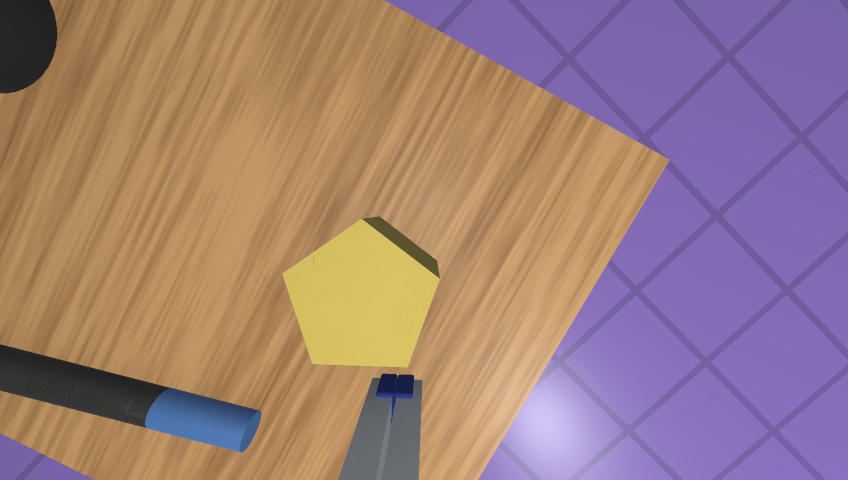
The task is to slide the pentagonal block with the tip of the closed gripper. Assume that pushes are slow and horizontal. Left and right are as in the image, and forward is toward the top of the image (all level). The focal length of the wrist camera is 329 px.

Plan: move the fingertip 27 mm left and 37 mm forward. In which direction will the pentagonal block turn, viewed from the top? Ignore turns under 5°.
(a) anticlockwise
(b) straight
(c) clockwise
c
